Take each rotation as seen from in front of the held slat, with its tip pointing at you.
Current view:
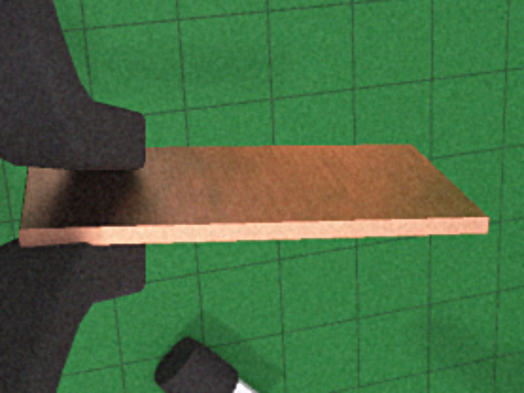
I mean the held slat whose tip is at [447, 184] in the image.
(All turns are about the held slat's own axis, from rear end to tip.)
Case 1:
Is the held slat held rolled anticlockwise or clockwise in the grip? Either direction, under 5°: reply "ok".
Anticlockwise
